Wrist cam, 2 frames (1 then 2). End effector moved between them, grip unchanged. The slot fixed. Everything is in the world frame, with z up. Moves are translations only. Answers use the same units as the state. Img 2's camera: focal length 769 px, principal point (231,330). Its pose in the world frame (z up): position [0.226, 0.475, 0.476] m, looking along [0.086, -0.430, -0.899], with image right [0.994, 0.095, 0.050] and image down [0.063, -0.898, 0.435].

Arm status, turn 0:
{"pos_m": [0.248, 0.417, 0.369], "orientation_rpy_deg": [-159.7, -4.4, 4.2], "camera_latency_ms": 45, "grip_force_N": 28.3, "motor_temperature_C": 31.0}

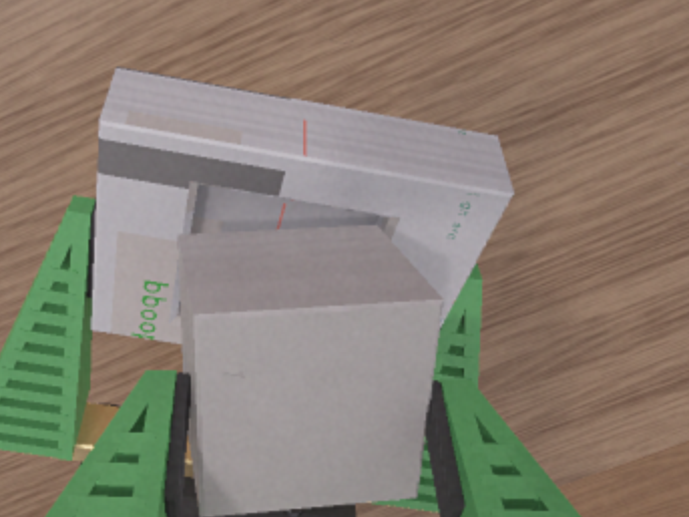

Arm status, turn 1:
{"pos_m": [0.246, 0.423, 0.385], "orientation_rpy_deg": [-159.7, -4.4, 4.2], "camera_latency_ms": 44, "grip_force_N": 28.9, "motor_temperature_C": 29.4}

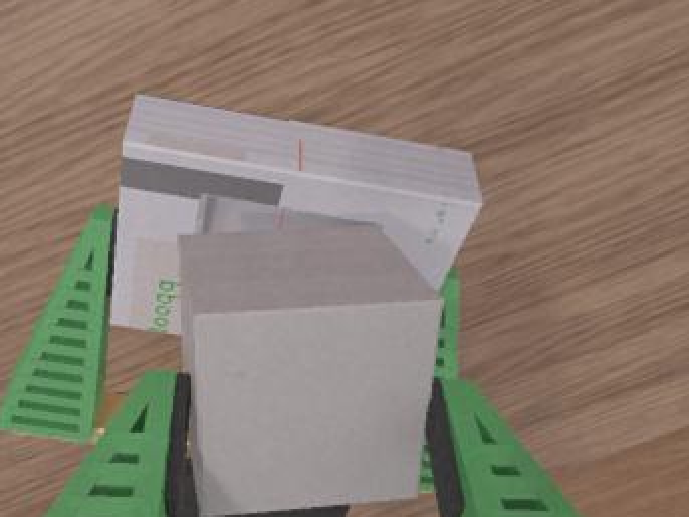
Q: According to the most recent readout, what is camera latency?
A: 44 ms

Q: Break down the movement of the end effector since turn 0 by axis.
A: [-0.002, 0.006, 0.016]

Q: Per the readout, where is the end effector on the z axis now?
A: 0.385
